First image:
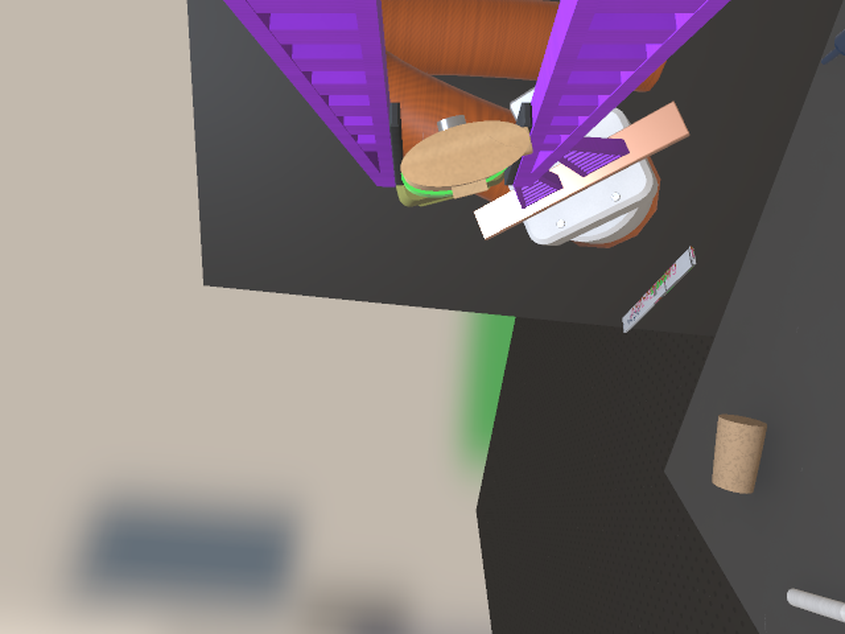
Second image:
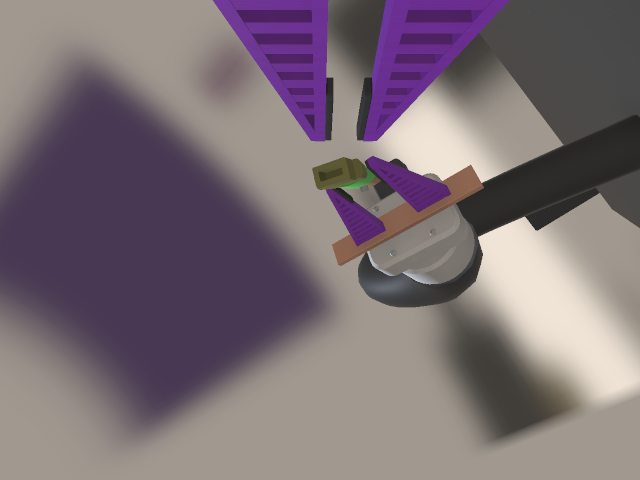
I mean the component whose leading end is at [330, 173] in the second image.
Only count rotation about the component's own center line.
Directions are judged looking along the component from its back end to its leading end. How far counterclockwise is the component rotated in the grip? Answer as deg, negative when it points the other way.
14
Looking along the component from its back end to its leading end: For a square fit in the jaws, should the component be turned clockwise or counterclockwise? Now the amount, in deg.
clockwise, 14°
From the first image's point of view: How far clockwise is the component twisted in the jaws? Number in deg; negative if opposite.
-14
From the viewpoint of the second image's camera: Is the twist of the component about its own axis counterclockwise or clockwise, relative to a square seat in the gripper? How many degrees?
clockwise, 14°
